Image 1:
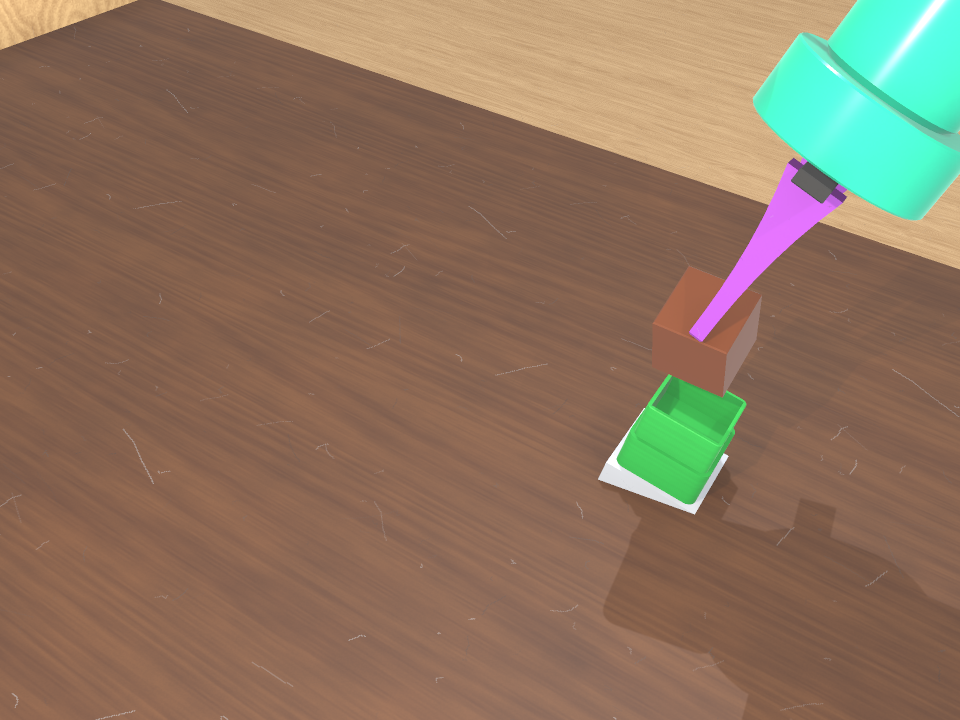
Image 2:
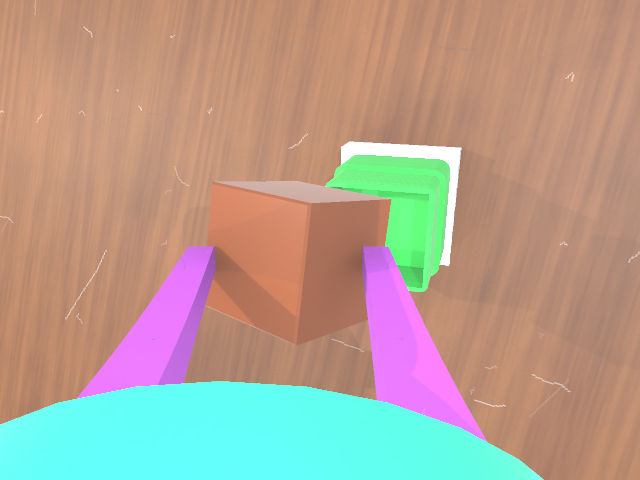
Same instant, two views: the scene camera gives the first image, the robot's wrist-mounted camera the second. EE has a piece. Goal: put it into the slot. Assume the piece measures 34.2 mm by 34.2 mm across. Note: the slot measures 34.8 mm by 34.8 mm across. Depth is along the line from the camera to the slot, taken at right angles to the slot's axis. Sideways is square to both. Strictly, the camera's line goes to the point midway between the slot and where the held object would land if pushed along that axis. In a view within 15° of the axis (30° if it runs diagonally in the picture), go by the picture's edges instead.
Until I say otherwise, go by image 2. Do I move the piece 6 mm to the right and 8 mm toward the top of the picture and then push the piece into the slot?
Not yet. That move goes the wrong way. Swing the piece's tail end 22° to the right and 11° toward the bottom of the picture, pivoting on its leading end. Move the piece 6 mm to the right and 8 mm toward the bottom of the picture. Then guide it straight in.

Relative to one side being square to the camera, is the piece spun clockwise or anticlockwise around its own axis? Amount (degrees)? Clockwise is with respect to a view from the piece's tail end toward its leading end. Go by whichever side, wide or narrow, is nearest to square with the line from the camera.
Clockwise, 20°

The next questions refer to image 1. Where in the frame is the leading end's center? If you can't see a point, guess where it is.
[704, 354]

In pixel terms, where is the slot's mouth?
[698, 403]

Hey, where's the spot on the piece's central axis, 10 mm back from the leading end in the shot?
[705, 341]

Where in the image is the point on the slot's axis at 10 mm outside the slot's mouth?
[706, 388]

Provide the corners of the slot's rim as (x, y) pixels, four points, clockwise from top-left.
[679, 365], [743, 402], [718, 443], [651, 405]

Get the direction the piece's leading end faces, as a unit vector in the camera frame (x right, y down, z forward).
[0.11, 0.54, 0.83]

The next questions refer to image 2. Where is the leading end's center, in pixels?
[336, 246]

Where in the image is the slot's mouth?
[376, 237]

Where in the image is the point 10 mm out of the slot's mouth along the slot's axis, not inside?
[370, 247]

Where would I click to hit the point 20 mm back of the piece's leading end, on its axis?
[291, 253]

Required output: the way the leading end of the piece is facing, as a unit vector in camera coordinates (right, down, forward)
[0.62, -0.09, 0.78]

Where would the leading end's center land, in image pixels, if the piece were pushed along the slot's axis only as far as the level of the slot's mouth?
[360, 215]

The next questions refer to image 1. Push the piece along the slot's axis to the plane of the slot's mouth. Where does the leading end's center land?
[679, 402]
